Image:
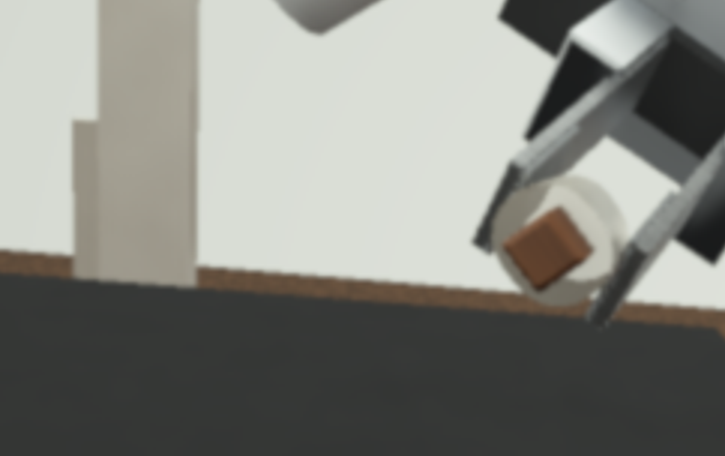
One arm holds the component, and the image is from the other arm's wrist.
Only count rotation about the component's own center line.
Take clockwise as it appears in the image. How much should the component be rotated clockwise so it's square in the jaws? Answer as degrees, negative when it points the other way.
-22
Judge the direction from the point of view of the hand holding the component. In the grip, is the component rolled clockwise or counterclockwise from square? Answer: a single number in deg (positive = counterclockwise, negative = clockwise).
+22
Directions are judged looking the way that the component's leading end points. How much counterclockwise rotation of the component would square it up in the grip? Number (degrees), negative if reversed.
-22
